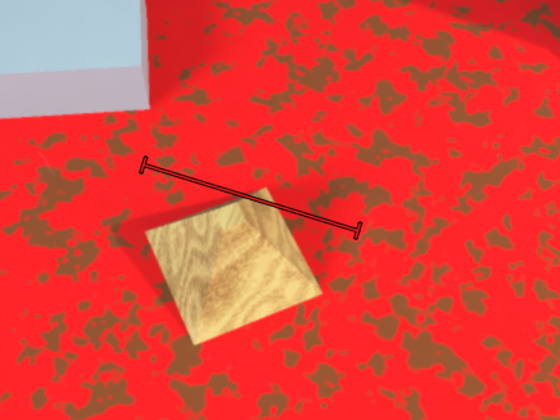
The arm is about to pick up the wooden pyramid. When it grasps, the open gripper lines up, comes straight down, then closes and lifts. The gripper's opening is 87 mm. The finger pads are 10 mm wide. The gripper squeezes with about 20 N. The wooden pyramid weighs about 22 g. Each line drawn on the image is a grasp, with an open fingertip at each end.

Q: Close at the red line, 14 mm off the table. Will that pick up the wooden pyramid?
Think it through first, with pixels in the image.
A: Open fingertips: (143, 164) and (357, 230)
Way in: clear.
The fingers overlap it by 8 mm from their tips.
They meet a corner or a slope.
That's too steep for friction to hold.
Answer: No.
